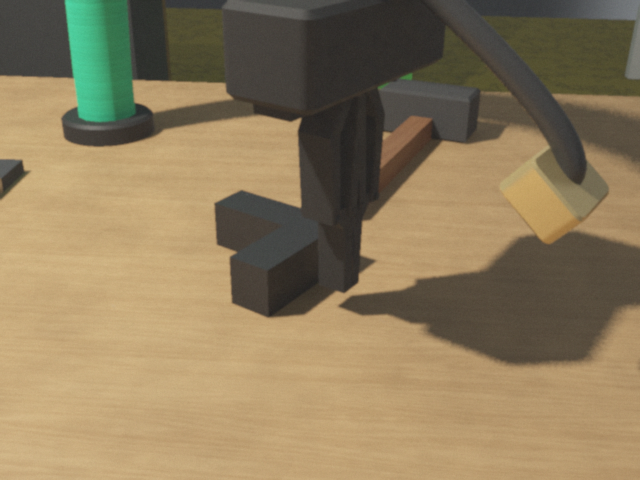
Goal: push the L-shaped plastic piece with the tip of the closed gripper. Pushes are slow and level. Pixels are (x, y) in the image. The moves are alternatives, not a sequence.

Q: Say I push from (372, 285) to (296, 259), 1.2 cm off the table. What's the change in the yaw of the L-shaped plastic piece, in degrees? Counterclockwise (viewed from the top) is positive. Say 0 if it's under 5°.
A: 0

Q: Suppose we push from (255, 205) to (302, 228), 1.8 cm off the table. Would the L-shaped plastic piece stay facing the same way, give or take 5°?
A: Yes

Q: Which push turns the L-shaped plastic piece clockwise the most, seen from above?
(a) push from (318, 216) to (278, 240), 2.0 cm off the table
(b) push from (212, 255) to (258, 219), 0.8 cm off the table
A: (b)
